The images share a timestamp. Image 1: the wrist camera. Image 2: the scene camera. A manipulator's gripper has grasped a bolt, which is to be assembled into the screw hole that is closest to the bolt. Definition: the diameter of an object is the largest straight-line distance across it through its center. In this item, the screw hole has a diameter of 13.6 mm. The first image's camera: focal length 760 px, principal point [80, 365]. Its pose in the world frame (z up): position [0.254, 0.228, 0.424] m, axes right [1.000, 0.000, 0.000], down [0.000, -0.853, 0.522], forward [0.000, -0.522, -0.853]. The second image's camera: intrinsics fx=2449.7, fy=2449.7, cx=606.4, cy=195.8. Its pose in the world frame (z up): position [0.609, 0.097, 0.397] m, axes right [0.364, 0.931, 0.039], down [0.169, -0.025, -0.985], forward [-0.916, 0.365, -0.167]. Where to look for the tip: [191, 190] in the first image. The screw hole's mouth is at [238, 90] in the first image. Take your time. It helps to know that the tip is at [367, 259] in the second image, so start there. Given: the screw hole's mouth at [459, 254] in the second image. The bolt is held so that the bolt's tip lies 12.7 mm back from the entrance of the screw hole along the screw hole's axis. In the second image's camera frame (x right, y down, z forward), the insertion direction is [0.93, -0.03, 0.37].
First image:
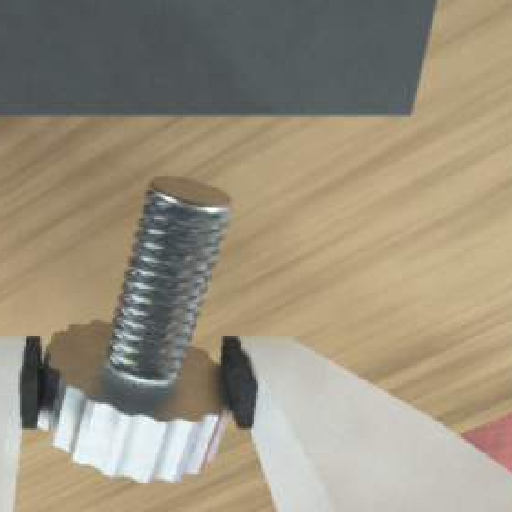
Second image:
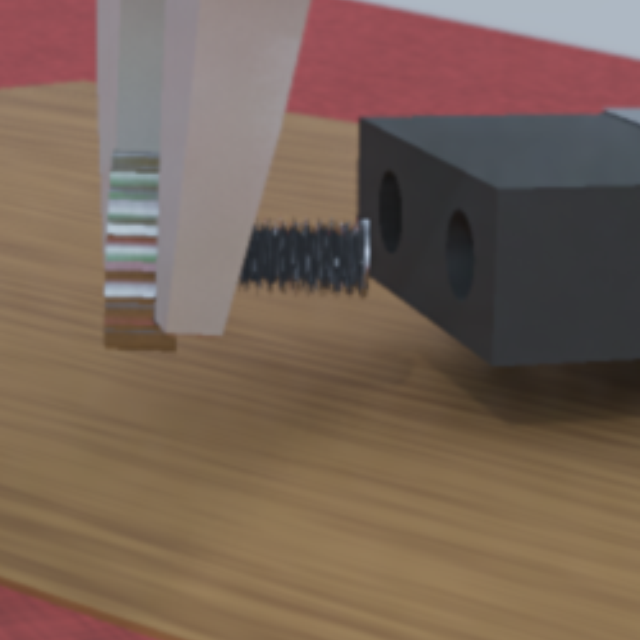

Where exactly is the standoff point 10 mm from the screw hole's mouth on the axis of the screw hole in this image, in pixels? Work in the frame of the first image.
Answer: [230, 172]

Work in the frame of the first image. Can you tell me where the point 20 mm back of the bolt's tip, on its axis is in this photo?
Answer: [153, 324]

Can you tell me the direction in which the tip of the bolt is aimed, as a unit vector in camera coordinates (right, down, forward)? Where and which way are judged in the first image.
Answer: [0.21, -0.85, -0.48]

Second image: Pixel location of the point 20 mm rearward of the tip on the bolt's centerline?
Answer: [229, 254]

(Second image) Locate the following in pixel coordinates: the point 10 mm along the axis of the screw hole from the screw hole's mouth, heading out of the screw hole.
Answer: [394, 257]

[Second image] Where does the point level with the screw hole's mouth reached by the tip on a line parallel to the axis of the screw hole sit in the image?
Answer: [450, 256]

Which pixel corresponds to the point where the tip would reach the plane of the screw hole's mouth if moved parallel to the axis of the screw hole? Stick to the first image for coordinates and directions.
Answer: [199, 88]

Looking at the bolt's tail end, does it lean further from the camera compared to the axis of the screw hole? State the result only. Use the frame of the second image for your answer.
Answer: yes

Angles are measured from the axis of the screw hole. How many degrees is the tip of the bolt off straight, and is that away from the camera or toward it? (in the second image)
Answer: 11°, toward the camera

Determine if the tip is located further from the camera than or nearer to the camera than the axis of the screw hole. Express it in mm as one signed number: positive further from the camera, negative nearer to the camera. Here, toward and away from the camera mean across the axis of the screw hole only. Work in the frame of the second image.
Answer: +5

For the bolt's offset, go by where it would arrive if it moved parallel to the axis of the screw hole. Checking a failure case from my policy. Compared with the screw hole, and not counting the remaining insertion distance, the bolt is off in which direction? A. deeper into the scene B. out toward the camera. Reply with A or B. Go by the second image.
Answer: A

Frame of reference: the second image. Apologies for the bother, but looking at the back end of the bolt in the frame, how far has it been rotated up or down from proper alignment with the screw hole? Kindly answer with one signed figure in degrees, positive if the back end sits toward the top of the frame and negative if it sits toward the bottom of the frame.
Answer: +4°

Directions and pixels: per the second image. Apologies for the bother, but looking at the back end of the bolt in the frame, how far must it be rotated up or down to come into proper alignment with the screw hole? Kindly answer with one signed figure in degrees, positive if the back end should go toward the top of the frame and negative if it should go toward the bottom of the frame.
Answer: -4°
